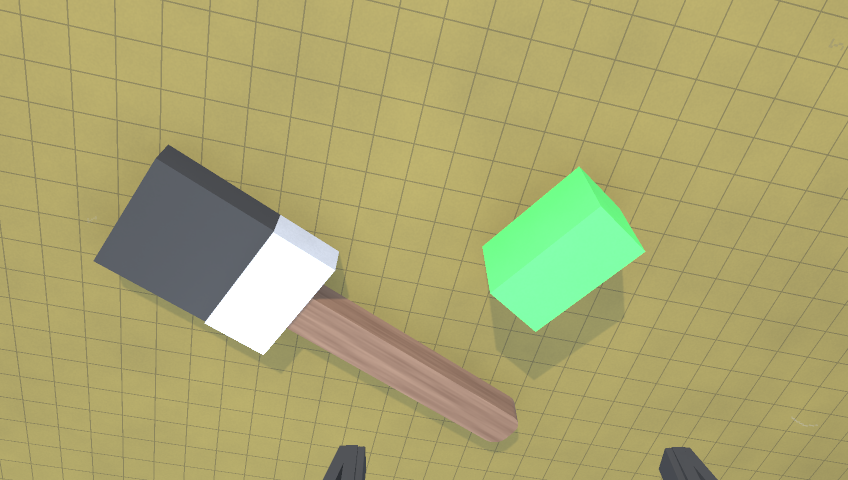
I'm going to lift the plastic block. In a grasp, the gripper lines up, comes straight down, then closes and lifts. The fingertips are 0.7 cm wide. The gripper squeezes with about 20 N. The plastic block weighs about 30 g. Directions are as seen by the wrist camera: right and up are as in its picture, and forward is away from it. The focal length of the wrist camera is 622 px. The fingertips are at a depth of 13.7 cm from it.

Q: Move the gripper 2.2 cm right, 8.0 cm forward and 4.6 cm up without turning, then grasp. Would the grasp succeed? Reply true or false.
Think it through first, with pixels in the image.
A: Open fingertips: (449, 244) and (635, 246)
Their height above the table: 1.7 cm
Way in: clear.
The fingers overlap it by 1.4 cm from their tips.
Width at the pads: 3.2 cm
Once gripped, the pads press on it about 15° from head-on.
Weight: about 30 g
Center of mass: (557, 248), 0.3 cm horizontally from the middle of where it's gripped
The pads can hold that.
Answer: true

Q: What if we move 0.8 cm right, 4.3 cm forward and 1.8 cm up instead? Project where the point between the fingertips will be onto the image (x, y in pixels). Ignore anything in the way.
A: (519, 343)

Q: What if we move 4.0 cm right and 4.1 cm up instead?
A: (696, 271)

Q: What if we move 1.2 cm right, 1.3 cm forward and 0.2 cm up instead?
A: (557, 430)
